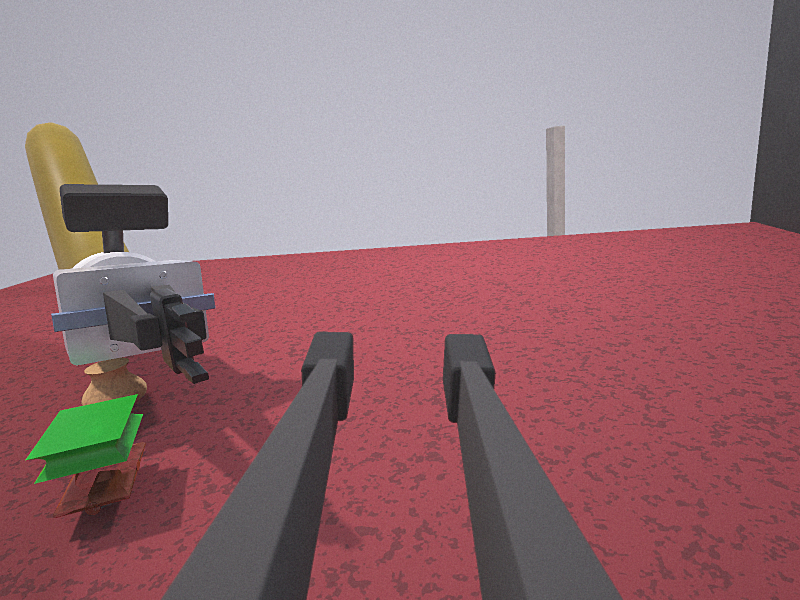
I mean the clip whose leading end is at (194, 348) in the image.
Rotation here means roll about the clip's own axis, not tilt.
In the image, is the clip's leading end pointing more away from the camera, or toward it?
toward
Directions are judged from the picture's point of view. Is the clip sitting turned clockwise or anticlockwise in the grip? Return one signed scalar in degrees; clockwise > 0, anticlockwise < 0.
-4
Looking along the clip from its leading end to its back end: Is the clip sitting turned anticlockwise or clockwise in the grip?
anticlockwise
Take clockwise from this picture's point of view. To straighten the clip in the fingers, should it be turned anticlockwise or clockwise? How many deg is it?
4° clockwise
